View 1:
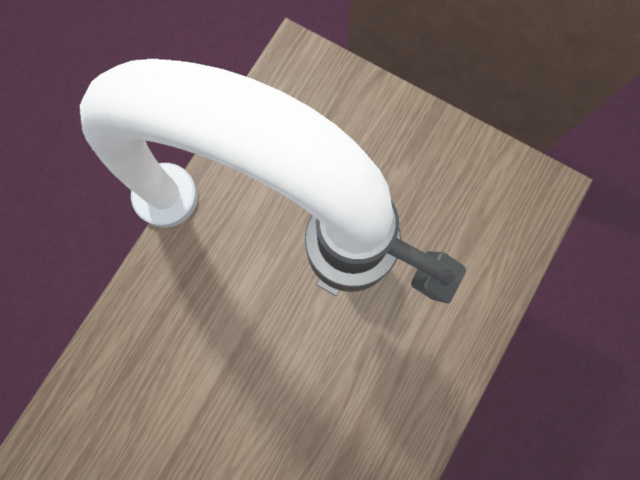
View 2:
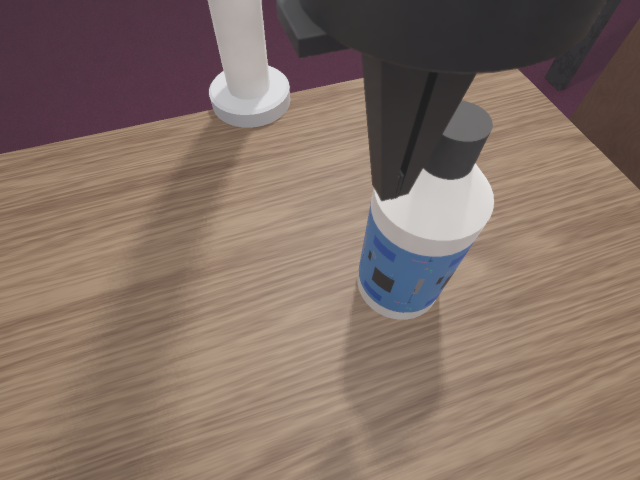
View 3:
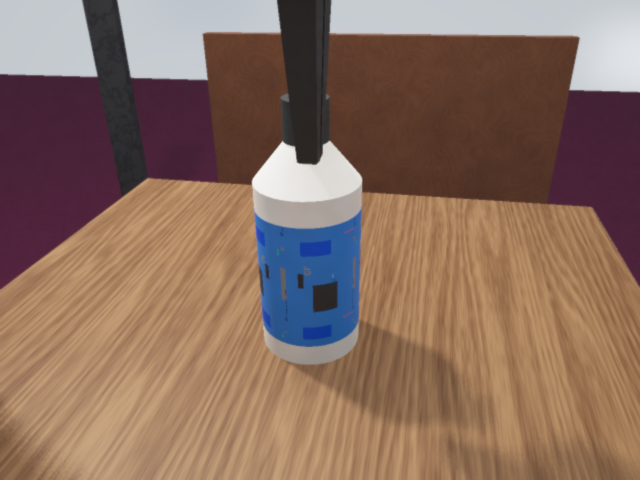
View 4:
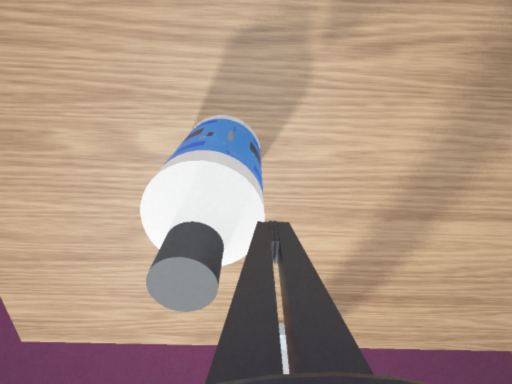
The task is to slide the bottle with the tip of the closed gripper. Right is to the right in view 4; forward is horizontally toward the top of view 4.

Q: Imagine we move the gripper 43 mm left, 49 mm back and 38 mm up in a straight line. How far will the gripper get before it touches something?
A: About 24 mm
